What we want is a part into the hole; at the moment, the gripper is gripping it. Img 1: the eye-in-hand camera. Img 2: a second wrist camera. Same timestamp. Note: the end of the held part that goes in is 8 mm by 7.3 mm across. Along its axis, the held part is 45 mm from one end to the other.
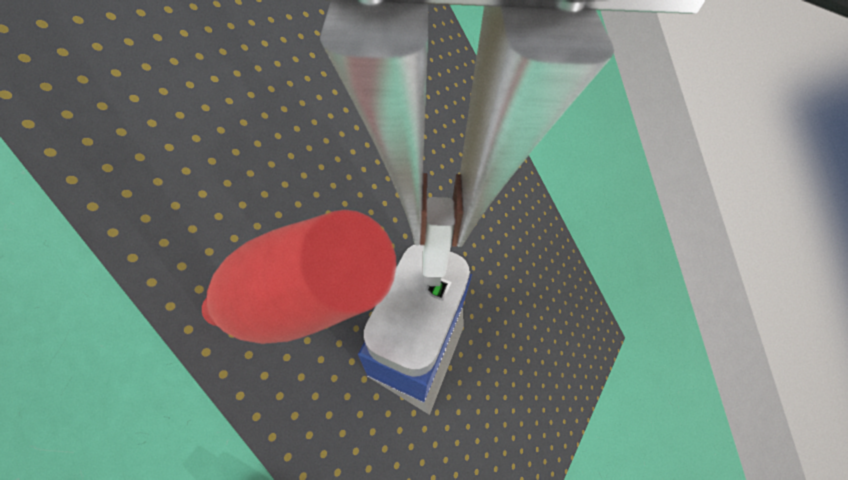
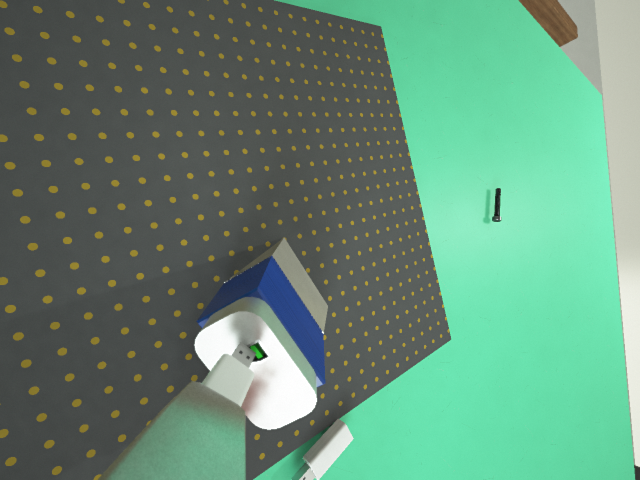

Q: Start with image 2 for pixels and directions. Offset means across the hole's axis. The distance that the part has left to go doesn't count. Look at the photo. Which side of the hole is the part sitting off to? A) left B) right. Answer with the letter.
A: A

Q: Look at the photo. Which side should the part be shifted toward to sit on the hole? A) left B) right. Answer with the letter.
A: B

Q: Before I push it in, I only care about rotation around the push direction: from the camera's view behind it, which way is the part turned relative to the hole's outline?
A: Counterclockwise

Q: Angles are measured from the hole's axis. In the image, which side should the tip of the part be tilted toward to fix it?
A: Left

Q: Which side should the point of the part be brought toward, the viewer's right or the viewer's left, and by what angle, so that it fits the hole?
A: The viewer's left, 6°

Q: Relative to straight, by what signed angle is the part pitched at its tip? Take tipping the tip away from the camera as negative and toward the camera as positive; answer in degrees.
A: -3°

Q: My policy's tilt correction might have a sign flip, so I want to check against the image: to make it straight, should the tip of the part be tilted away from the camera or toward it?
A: The tip should be tilted toward the camera.

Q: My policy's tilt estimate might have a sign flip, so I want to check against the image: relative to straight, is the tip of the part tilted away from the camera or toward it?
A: The tip is tilted away from the camera.
